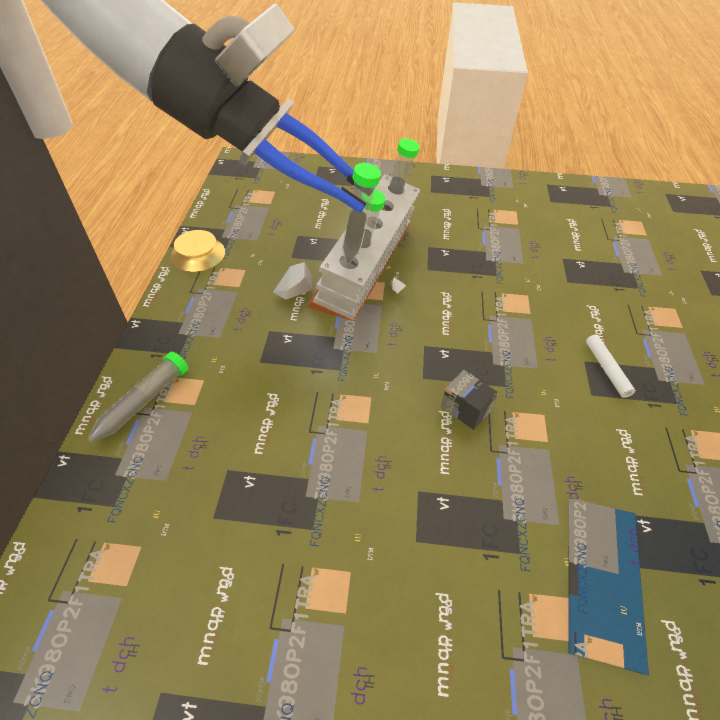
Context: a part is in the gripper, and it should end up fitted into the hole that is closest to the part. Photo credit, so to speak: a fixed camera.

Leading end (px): x=348, y=261
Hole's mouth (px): x=348, y=261
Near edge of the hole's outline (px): x=347, y=268
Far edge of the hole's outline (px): x=350, y=255
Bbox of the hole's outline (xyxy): [339, 254, 358, 269]
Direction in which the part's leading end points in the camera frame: [-0.18, 0.60, 0.78]
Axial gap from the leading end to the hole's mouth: 0.2 mm
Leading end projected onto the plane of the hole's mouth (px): x=348, y=261
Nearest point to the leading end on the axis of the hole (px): x=348, y=261
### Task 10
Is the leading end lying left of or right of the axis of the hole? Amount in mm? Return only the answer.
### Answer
0.6 mm left
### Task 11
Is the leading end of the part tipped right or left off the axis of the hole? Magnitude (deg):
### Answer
1° right
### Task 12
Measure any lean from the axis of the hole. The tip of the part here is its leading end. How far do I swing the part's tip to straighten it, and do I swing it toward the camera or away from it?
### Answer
2°, away from the camera
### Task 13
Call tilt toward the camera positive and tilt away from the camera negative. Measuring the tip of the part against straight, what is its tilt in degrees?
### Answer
+2°
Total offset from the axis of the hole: 0.6 mm
